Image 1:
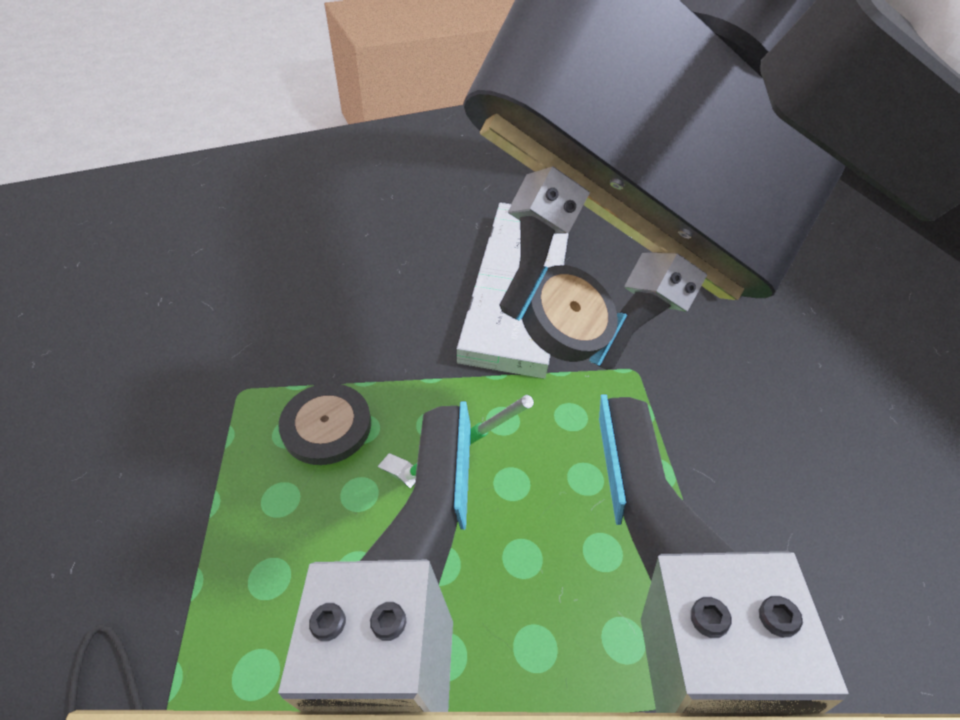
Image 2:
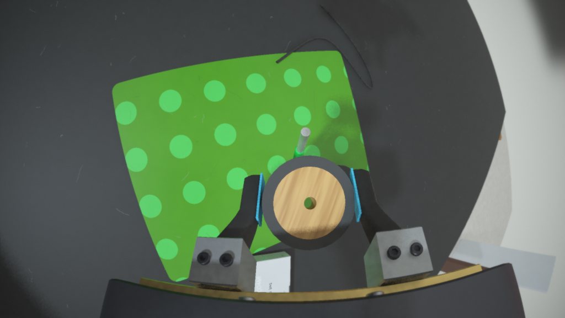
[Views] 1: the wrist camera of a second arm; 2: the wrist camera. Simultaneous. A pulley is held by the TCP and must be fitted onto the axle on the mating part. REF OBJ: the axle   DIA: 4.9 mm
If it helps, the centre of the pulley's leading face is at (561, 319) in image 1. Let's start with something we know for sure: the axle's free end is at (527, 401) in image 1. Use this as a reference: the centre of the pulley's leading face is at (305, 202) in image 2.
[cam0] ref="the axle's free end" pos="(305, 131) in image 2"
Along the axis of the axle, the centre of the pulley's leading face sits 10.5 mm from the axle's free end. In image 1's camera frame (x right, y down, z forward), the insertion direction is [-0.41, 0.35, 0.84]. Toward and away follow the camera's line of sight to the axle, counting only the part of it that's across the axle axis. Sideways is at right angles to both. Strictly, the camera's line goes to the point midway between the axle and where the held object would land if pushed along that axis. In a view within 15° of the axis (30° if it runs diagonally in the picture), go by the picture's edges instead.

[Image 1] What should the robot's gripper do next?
Swing the pulley's rear end 4.3° toward the bottom of the picture, pivoting on its leading end. Shift the pulley 19 mm toward the bottom of the picture and 30 mm toward the viewer. Then guide it straight on.

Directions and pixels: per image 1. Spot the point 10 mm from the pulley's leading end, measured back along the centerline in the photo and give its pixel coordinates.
(574, 307)

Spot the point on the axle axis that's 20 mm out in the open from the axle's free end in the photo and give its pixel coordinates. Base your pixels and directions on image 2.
(309, 118)

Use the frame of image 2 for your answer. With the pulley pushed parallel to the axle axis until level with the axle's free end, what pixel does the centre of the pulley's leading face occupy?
(303, 202)

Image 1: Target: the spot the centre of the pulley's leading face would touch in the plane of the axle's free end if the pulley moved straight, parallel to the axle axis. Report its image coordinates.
(548, 330)

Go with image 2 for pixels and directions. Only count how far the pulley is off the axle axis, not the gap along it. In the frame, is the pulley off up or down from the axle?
down

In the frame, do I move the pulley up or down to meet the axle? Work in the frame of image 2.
up
